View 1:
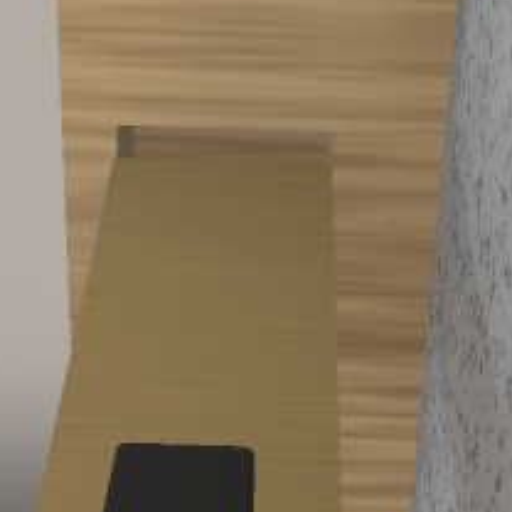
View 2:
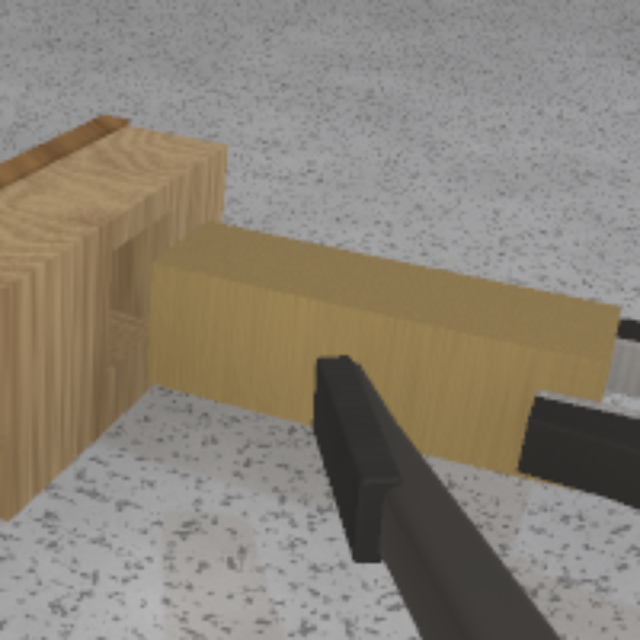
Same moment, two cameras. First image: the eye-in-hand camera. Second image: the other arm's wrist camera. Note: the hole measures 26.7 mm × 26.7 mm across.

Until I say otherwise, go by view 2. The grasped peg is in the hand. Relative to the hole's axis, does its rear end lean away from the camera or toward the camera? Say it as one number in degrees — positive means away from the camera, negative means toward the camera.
+0.1

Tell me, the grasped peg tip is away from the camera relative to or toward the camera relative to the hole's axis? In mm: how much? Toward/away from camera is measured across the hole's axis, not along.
Toward, 0.1 mm

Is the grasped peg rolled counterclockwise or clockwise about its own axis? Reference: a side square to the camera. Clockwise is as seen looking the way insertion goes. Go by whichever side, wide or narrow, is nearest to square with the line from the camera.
Counterclockwise
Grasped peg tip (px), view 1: (221, 258)
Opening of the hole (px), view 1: (224, 225)
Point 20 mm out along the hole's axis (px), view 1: (217, 305)
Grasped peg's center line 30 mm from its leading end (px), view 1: (209, 392)
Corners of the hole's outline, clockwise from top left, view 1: (116, 124), (334, 132), (324, 319), (120, 312)
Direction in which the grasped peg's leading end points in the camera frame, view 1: [0.00, -0.54, 0.84]
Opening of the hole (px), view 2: (140, 289)
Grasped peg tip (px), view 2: (177, 299)
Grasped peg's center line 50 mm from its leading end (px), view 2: (417, 355)
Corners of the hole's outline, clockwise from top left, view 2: (112, 251), (172, 209), (165, 323), (107, 373)
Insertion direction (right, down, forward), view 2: [-0.91, -0.18, 0.38]
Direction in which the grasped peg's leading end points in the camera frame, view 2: [-0.91, -0.18, 0.38]
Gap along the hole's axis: 8.4 mm
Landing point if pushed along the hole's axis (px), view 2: (140, 290)
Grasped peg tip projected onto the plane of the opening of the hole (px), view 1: (224, 226)

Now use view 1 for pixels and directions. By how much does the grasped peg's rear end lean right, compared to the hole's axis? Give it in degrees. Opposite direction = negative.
-0.2

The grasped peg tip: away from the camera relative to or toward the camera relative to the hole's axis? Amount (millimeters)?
Away, 0.1 mm
